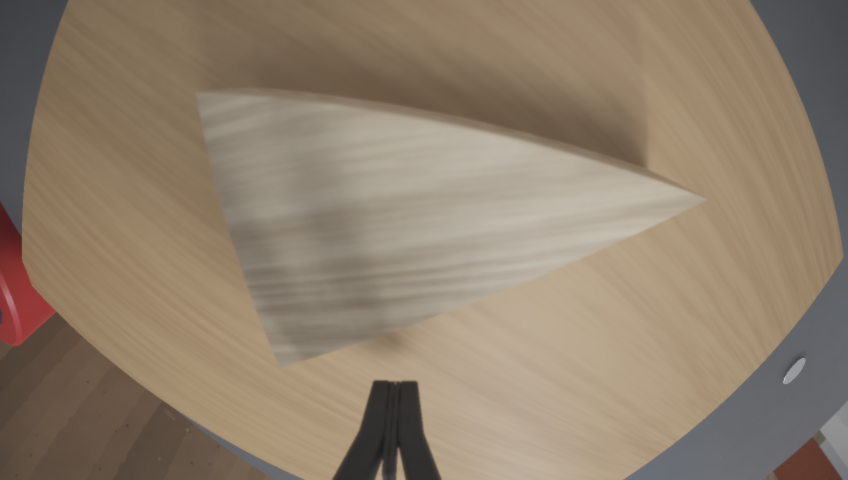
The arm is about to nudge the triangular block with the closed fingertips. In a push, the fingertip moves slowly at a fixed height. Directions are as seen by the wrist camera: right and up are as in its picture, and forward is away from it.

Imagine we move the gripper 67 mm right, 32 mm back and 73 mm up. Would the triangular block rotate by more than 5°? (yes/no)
yes
